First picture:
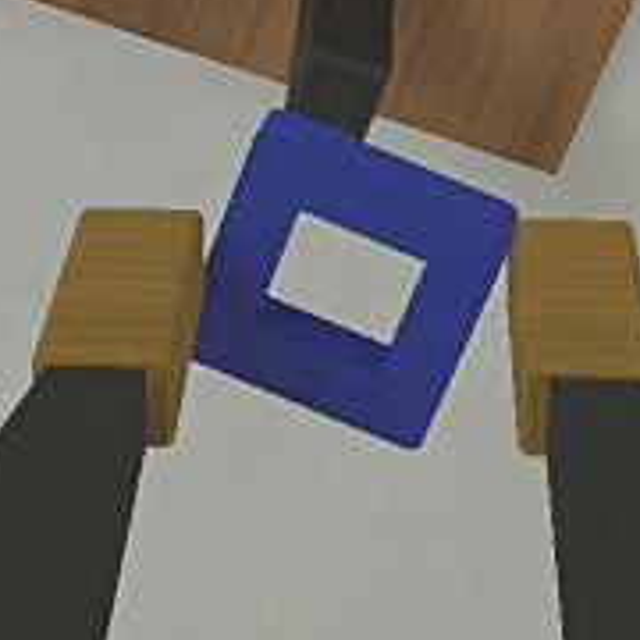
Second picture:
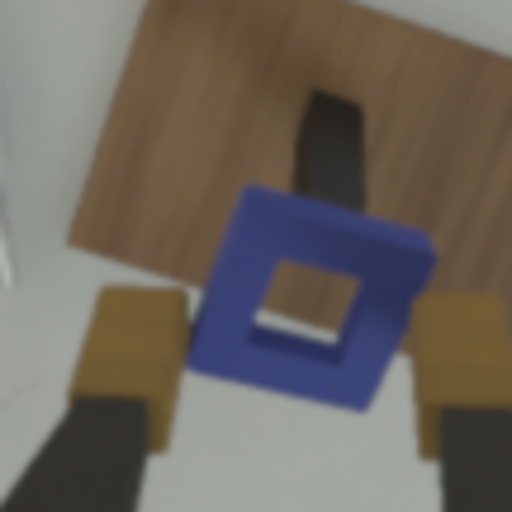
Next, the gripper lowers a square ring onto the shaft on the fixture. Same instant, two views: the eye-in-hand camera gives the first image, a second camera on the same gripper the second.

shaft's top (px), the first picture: (336, 99)
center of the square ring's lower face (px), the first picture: (350, 265)
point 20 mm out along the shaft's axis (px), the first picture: (326, 211)
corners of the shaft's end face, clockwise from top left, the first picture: (315, 57), (381, 80), (357, 139), (292, 117)
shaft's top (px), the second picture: (326, 227)
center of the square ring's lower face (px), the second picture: (305, 290)
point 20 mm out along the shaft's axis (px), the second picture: (324, 310)
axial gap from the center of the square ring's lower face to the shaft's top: 22.0 mm
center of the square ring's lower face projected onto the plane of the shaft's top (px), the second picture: (310, 200)
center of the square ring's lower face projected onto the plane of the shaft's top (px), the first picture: (359, 136)

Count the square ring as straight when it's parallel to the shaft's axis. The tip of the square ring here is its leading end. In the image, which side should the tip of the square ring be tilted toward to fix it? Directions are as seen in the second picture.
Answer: Right

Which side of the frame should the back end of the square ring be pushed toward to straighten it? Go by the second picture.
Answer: Left

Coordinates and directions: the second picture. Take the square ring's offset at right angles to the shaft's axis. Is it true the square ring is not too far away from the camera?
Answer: Yes

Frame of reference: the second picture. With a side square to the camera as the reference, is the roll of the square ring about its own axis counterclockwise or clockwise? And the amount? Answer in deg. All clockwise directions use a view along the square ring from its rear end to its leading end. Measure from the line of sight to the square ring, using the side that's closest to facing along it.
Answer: clockwise, 32°

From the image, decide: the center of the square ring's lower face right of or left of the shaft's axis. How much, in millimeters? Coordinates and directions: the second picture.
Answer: left, 2.0 mm

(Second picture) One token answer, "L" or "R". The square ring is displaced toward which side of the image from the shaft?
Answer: L

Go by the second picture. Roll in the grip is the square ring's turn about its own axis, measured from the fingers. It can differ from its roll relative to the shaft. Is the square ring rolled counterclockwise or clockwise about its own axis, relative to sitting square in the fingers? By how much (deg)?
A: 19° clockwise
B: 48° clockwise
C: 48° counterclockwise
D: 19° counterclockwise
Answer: A
